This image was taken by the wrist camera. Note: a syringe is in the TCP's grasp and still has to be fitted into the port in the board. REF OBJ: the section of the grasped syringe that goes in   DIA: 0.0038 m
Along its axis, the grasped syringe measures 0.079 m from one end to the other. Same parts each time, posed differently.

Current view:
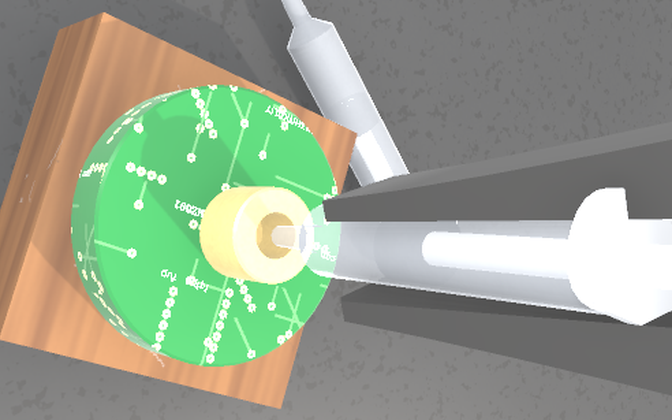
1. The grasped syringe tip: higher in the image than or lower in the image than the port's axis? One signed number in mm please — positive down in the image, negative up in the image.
0

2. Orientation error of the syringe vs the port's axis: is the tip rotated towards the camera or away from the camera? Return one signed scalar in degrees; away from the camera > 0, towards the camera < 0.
0.0

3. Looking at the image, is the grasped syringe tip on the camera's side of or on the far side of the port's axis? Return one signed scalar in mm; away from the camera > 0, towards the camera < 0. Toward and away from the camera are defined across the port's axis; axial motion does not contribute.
0

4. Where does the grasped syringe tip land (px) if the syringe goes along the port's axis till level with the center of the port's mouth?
(276, 235)

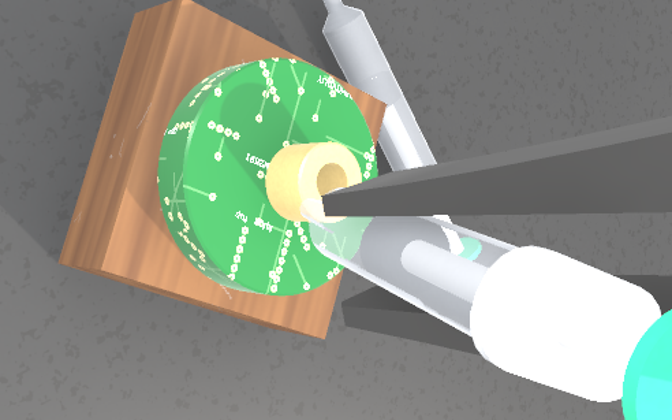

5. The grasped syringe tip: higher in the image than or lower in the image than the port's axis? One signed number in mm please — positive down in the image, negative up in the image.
4

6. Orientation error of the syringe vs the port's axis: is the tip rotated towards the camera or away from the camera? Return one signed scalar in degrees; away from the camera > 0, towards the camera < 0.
14.5

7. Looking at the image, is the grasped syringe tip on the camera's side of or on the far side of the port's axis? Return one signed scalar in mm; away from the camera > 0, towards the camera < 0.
-20

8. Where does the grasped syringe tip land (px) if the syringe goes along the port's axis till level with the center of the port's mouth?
(238, 207)

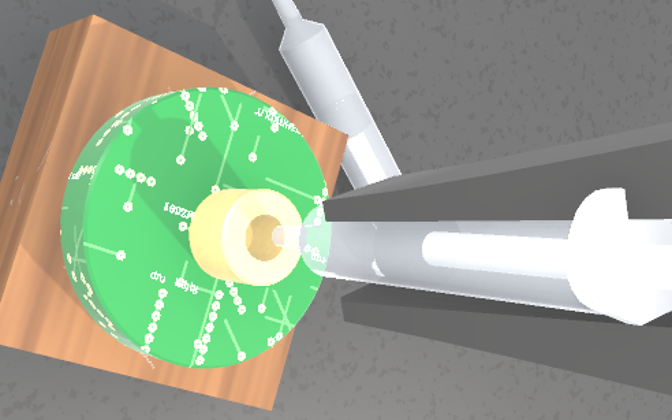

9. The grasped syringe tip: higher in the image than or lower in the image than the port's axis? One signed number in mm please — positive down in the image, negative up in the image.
0

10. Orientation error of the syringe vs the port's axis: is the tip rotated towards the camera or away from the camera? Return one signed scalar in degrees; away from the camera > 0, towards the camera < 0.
0.0

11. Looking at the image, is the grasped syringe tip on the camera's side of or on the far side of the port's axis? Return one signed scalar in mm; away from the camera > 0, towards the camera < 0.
1

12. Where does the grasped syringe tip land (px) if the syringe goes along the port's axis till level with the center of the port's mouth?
(272, 235)

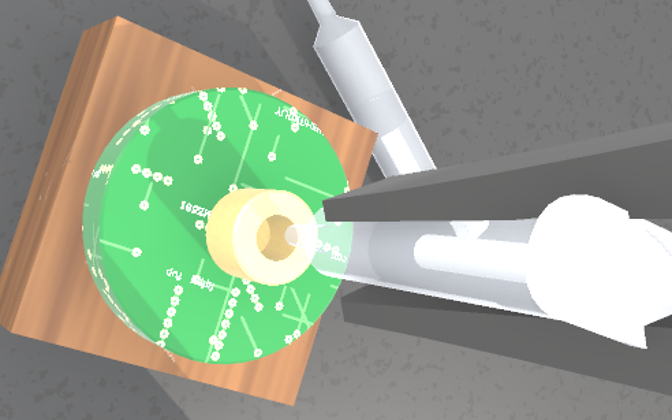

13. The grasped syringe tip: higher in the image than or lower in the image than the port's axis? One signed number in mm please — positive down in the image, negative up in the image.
-1

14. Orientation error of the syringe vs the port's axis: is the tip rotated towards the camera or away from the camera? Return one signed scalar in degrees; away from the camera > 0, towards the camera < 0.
0.2

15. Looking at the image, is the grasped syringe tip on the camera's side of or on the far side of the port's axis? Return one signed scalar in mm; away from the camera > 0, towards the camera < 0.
1

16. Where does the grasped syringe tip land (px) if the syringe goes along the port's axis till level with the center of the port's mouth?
(286, 234)

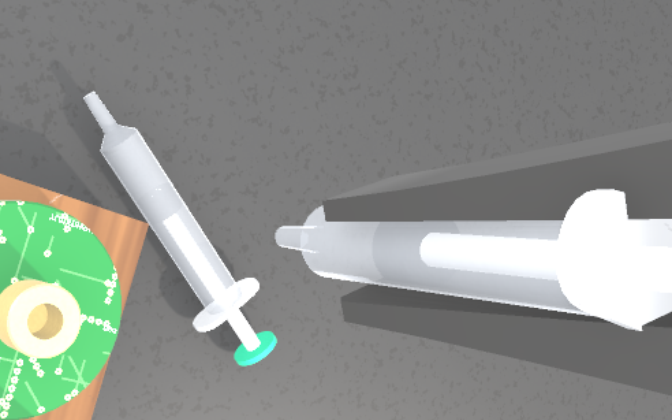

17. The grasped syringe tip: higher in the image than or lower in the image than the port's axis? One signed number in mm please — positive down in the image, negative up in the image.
-22

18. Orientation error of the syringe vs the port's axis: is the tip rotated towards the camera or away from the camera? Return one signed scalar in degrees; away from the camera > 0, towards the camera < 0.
0.8

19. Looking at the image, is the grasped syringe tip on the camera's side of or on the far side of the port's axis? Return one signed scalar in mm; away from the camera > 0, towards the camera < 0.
12

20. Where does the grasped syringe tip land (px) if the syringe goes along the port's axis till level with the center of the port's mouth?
(126, 223)
